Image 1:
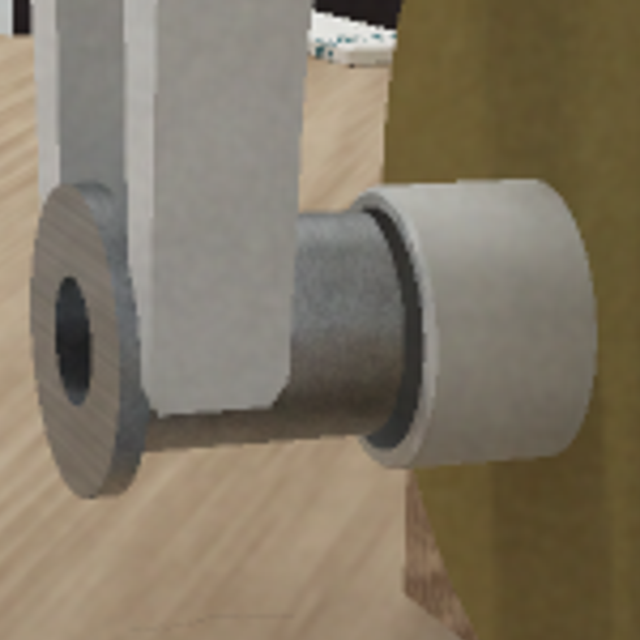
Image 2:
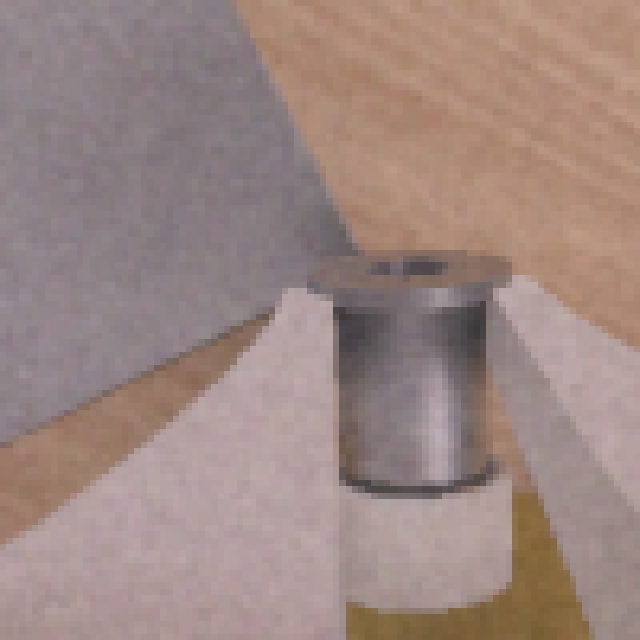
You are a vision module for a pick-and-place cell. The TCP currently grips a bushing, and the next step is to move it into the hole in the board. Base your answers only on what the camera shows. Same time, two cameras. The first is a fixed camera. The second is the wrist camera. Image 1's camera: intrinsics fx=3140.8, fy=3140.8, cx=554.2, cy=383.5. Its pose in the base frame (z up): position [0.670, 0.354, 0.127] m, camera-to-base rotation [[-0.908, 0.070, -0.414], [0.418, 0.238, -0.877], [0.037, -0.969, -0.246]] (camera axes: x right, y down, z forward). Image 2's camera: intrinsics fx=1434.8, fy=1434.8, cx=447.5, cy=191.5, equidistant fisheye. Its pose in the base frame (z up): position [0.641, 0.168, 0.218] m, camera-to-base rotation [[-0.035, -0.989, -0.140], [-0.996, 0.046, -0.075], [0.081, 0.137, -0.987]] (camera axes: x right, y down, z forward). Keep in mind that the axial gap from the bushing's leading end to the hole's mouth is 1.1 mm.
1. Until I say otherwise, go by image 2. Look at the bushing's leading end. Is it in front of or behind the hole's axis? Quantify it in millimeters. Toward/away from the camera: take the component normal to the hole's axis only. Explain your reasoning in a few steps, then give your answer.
Image 2: leading end at x=416, y=460, hole at x=416, y=468
Image 1: leading end at x=361, y=322, hole at x=377, y=328
Let g be the gap along the axis, d the offset away from image 2's camera, and s the offset to the right in image 2
s ≈ 0.0 mm
In image 2 it looks 0.9 mm out along the axis: 0.95 g + 0.33 d = 0.9
In image 1 it looks -0.5 mm across the axis (down is positive): 0.96 d - 0.29 s = -0.5
Solving: g = 1.1 mm, d = -0.5 mm
Final answer: 0.5 mm in front

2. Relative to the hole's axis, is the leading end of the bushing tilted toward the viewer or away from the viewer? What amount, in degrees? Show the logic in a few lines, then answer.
If it were straight, the bushing would be seen about 71° from end-on
It's seen about 71° from end-on
Its back end leans 71 - 71 = 0°
Final answer: 0 degrees
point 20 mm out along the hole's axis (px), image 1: x=90, y=348
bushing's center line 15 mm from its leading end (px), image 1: x=147, y=336
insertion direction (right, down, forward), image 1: [0.91, -0.07, 0.41]
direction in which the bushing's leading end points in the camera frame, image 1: [0.91, -0.07, 0.41]
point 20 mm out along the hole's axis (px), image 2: x=408, y=278
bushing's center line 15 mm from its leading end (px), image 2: x=410, y=317
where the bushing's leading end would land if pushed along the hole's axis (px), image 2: x=417, y=470
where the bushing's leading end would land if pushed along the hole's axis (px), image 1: x=377, y=321
